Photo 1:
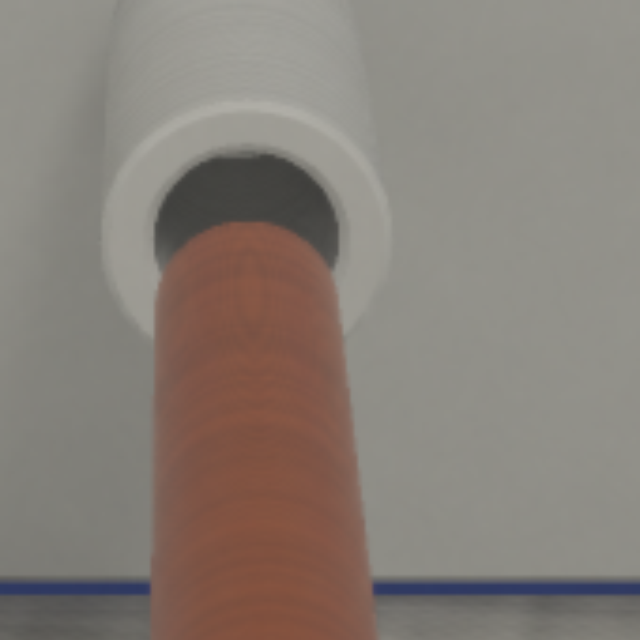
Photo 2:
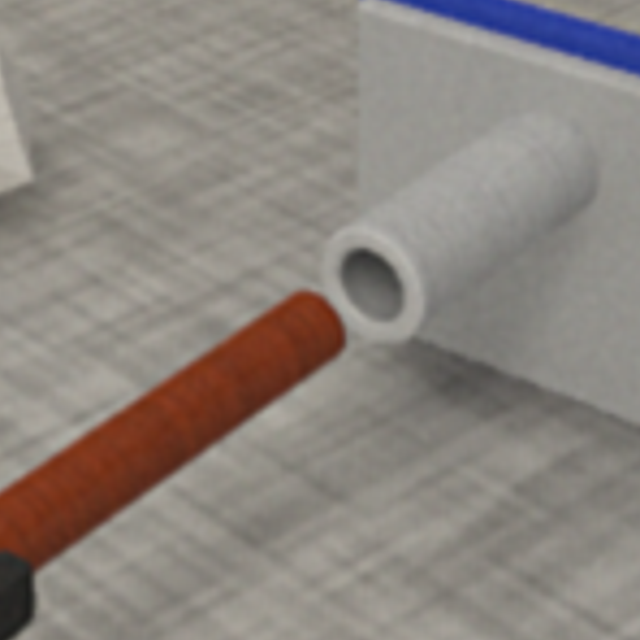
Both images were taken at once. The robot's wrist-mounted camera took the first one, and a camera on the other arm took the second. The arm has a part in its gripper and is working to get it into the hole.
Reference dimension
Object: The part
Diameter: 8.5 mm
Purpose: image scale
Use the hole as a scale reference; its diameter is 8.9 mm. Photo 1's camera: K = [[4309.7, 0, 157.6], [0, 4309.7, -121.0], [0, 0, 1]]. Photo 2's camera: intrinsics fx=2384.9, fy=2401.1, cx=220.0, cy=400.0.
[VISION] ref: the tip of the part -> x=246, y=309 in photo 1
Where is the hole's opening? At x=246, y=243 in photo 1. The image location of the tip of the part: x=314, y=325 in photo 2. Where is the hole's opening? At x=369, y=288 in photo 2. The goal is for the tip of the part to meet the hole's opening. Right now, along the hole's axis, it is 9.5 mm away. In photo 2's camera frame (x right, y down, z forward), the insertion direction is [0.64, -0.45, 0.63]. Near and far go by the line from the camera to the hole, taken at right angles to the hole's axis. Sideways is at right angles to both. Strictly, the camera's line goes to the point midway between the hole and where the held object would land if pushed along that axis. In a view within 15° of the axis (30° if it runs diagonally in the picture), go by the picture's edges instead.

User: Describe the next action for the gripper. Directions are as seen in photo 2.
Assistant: It's lined up and straight, so slide it straight in.
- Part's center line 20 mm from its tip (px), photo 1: x=255, y=467
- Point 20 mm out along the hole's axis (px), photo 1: x=255, y=387
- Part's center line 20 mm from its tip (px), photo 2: x=193, y=409
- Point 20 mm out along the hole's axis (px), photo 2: x=254, y=368
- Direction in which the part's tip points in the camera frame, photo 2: [0.64, -0.45, 0.62]
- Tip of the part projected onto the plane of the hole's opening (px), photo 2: x=368, y=288
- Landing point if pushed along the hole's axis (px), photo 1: x=242, y=245
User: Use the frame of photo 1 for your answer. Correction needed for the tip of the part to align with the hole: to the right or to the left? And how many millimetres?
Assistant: 0.2 mm right
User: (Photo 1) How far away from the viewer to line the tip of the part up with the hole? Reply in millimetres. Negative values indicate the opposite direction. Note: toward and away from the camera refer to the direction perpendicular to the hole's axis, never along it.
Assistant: -0.1
